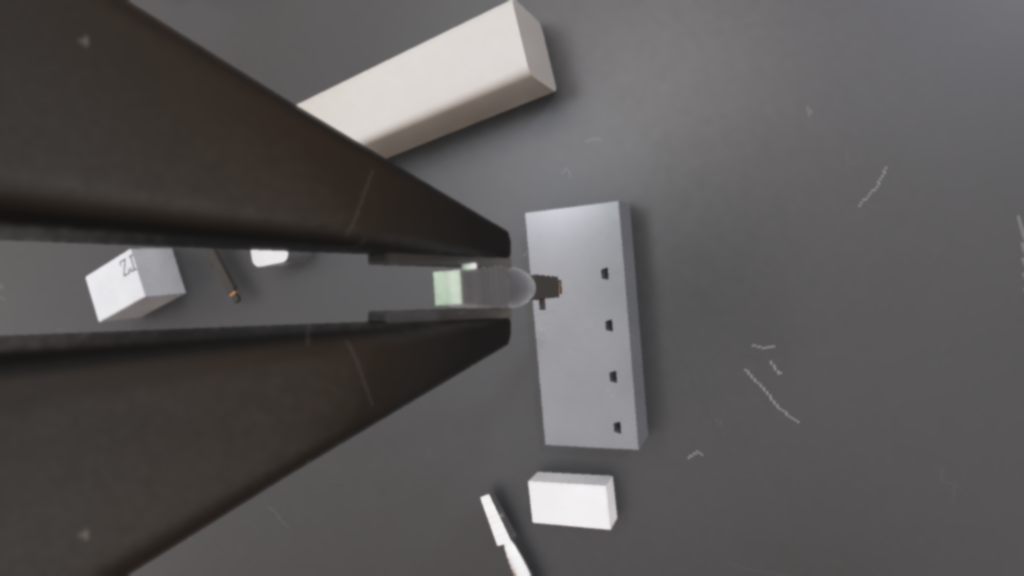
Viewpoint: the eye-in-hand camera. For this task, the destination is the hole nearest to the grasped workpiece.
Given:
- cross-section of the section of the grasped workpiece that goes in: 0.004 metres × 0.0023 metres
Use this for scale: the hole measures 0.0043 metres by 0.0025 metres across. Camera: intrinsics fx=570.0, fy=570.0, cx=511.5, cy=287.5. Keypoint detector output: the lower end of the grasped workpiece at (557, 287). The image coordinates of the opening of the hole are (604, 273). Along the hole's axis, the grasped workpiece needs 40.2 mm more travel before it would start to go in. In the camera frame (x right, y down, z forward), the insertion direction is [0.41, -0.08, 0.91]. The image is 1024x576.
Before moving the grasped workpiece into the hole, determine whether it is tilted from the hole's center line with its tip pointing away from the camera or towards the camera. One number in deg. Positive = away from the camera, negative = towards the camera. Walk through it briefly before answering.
If it were straight, the grasped workpiece would be seen about 20° from end-on
It's seen about 9° from end-on
Its rear end leans 20 - 9 = 11° towards the camera, so its tip points away from the camera
Final answer: 11
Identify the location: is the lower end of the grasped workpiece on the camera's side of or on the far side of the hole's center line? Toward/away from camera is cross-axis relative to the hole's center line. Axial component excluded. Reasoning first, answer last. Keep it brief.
Tip at (557, 287), hole at (604, 273)
Gap along the axis ≈ 40.2 mm
Pushed straight in, it lands at (597, 278)
Its miss has a component of 8.4 px away from the camera
Scale that way ≈ 2.81 px/mm
Offset = 8.4 / 2.81 = 3.0 mm
Final answer: Far side
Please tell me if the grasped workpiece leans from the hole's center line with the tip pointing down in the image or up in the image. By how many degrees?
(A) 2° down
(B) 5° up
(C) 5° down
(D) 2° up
A
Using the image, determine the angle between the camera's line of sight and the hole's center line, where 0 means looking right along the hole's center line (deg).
15°
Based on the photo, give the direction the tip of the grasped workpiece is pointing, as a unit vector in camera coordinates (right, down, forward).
[0.24, 0.00, 0.97]
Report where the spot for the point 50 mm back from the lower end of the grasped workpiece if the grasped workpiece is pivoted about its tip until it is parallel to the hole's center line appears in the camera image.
(474, 306)
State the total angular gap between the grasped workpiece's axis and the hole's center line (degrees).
12°
